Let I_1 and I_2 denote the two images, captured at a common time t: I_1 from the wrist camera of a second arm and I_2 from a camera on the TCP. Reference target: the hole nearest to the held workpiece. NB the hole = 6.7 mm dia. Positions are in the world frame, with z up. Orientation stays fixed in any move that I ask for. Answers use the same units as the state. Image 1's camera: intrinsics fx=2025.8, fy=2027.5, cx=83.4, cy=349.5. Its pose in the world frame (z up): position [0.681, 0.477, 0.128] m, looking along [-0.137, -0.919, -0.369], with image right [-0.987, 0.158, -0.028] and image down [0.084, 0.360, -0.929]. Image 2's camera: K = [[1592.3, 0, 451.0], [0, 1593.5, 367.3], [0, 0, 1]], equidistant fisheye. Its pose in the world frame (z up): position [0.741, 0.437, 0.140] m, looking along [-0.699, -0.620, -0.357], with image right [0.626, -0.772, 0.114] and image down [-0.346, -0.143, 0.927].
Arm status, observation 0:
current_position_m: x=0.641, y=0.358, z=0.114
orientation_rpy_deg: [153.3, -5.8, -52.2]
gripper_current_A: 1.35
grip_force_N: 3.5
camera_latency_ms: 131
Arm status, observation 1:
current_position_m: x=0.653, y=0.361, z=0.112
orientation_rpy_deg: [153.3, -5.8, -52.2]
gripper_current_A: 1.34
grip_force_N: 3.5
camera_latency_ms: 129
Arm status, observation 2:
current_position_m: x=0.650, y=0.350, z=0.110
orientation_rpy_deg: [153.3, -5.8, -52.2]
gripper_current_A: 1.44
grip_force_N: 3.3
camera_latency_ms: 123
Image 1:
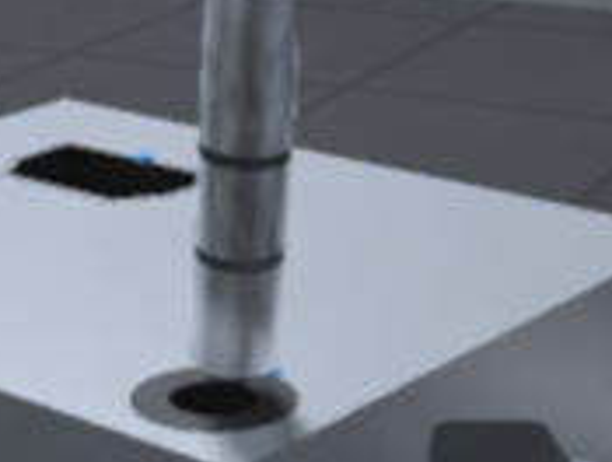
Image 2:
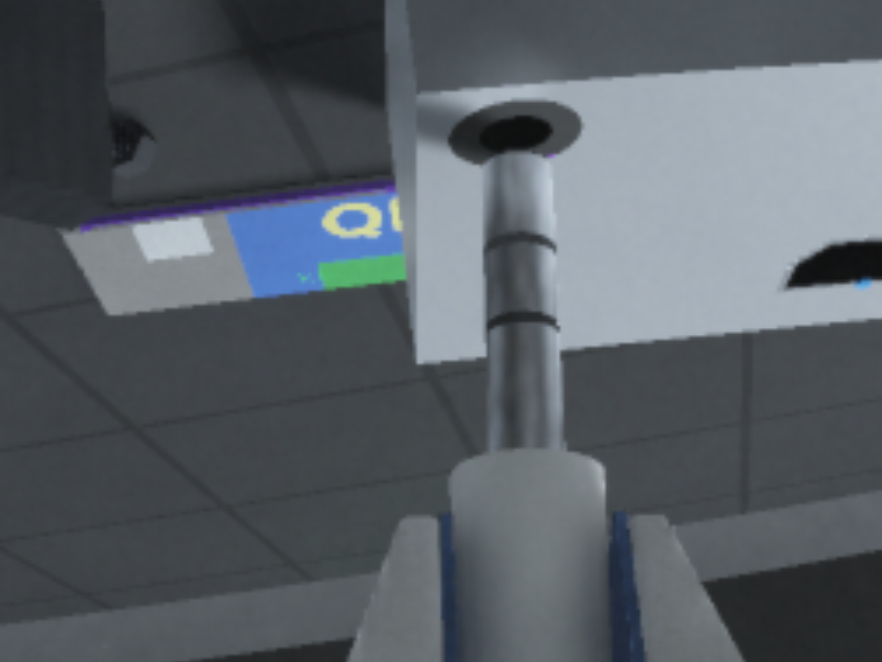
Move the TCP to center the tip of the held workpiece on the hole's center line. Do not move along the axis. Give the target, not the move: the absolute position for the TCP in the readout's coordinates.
x=0.652, y=0.351, z=0.110
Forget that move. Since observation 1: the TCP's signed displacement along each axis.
x=-0.003, y=-0.011, z=-0.002
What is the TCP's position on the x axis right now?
0.650
